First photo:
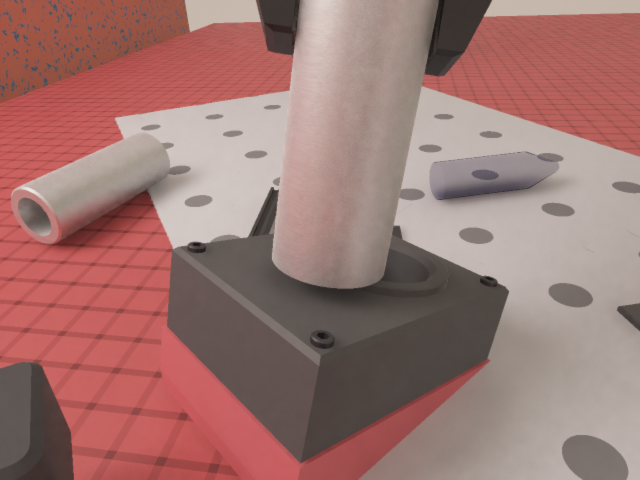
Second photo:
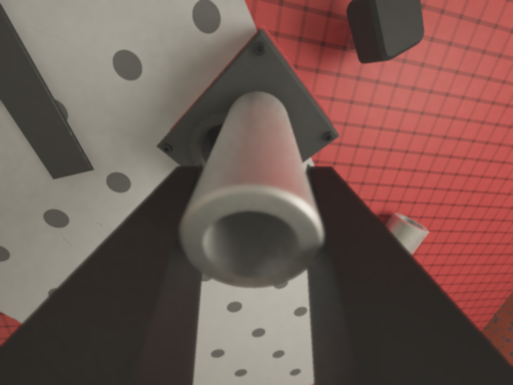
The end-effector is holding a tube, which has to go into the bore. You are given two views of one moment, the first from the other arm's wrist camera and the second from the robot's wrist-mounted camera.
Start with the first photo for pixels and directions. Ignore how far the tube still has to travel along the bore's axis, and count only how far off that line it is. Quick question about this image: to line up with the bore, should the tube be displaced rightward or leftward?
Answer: It should be displaced rightward.

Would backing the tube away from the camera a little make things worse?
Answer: No

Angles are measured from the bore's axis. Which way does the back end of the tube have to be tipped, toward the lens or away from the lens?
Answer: Away from the lens
